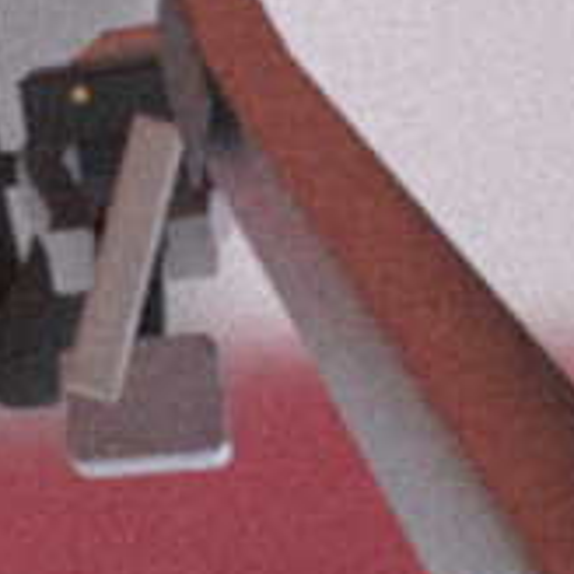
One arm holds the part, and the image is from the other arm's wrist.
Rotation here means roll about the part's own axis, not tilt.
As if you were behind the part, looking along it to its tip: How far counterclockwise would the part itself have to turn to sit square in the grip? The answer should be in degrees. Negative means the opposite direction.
-22
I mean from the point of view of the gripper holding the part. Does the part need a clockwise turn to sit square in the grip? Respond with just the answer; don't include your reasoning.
Yes
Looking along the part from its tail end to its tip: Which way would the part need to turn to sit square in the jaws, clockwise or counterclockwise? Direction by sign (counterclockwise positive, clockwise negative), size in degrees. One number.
-22
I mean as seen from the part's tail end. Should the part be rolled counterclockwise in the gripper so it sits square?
No
